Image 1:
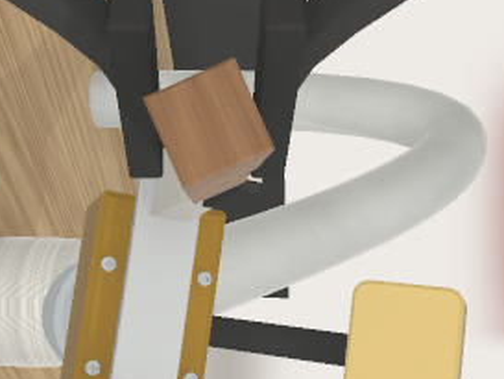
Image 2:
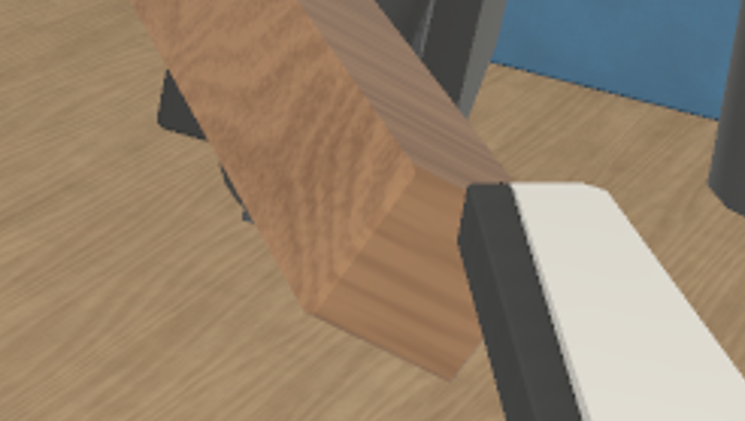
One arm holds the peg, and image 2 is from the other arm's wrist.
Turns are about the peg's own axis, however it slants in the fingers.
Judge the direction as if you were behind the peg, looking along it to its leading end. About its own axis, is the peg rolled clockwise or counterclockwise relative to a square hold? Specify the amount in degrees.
24 deg counterclockwise
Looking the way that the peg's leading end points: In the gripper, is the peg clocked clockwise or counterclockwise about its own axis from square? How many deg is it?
24 deg counterclockwise
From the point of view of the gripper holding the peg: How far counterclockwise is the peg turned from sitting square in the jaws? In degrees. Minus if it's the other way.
24
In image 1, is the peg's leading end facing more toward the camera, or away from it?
Away
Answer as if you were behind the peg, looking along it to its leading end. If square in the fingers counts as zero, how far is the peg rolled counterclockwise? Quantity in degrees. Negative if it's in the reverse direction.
24
